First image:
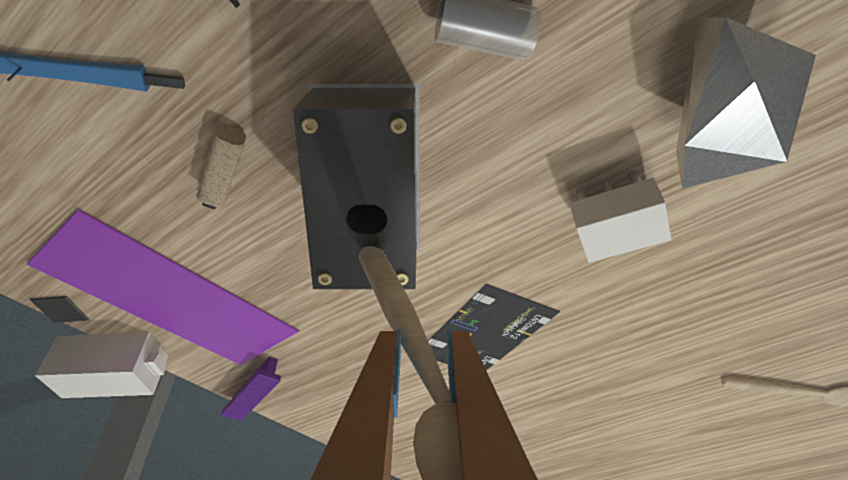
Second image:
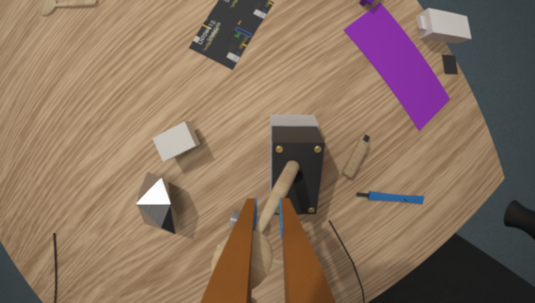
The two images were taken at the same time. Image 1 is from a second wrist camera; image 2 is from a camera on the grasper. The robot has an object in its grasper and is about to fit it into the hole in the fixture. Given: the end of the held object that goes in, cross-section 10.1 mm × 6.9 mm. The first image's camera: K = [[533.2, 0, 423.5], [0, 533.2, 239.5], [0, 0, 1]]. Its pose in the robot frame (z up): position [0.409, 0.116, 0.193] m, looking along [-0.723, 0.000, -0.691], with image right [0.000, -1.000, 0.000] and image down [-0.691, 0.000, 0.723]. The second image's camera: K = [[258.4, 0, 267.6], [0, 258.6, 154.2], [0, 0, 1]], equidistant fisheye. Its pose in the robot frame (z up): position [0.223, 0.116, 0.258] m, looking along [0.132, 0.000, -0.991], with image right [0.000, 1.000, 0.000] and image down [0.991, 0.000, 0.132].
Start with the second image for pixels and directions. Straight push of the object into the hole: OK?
Not yet. Swing the object's back end 17.8 deg right and 4.7 deg away from the camera, pivoting on its leading end. Turn it 14.6 deg counterclockwise, as seen from its back end. Shift the object 0.20 cm left and 1.29 cm away from the camera. Then slide it straight in.

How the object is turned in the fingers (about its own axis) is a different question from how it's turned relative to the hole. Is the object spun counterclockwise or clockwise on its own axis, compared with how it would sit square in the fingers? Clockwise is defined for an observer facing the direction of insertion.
clockwise

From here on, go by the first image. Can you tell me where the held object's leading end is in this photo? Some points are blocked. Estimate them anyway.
[369, 251]

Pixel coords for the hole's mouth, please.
[366, 219]

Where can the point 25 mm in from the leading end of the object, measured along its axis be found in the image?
[386, 284]

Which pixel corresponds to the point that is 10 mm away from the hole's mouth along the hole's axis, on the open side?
[364, 231]

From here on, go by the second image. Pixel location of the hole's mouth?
[293, 176]

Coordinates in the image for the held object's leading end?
[294, 163]

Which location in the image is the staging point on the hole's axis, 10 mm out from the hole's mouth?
[295, 183]

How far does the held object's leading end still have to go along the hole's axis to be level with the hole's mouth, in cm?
0.11 cm

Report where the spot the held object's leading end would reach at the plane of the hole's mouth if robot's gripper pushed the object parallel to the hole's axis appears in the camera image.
[294, 162]

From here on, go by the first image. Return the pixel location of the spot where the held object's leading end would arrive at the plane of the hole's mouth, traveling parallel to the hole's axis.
[369, 249]
